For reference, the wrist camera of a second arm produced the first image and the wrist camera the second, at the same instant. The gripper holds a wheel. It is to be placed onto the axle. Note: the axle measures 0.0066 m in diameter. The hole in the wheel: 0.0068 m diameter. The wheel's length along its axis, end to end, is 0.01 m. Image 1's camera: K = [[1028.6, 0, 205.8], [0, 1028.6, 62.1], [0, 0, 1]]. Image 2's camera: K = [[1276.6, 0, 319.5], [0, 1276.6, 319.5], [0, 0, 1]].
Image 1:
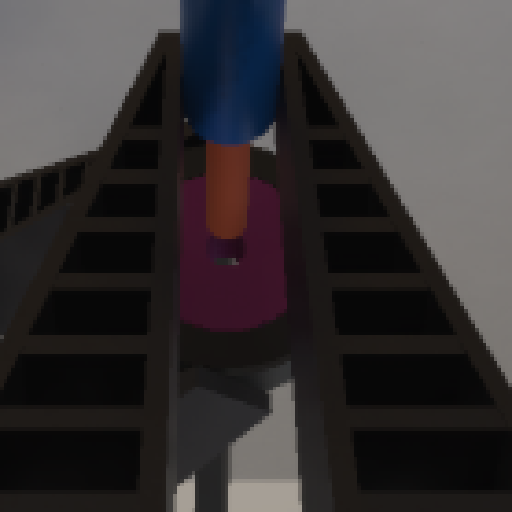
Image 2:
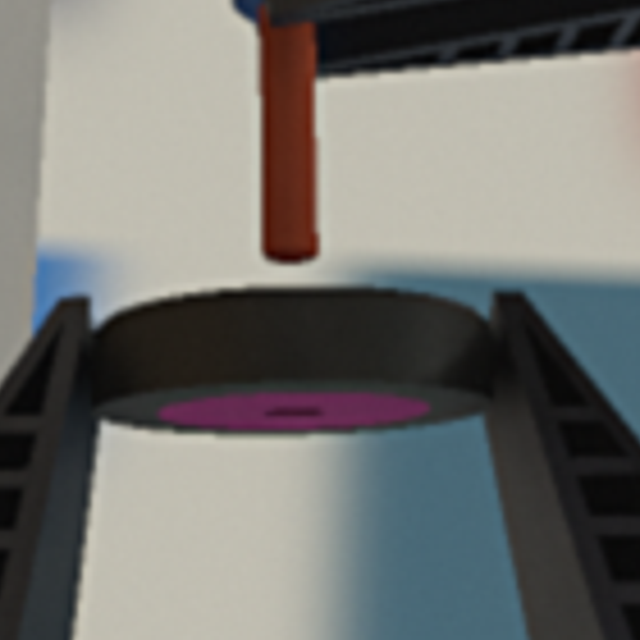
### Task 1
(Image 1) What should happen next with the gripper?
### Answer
It's lined up and straight, so slide it straight on.

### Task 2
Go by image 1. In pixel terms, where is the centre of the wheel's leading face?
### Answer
[225, 247]

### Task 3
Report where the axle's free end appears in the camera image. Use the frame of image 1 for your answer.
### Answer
[226, 223]

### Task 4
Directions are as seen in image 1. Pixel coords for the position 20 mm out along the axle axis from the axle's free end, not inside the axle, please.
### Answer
[224, 281]

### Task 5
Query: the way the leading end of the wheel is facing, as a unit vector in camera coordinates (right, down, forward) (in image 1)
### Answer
[0.00, -0.64, -0.77]

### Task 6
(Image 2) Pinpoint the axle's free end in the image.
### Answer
[290, 258]

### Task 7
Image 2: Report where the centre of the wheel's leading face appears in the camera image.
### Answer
[292, 328]

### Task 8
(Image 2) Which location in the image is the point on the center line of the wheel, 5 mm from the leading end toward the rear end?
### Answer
[293, 372]

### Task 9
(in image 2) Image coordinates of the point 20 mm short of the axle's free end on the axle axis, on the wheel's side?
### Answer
[294, 434]

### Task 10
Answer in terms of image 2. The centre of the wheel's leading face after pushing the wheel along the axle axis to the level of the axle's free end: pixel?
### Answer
[290, 258]

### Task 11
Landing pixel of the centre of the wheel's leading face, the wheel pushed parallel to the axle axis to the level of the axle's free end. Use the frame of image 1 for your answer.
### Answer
[226, 223]

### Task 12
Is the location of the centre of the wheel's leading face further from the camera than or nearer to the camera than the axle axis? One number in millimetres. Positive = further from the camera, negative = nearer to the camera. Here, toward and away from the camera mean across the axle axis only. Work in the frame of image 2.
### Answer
-0.1
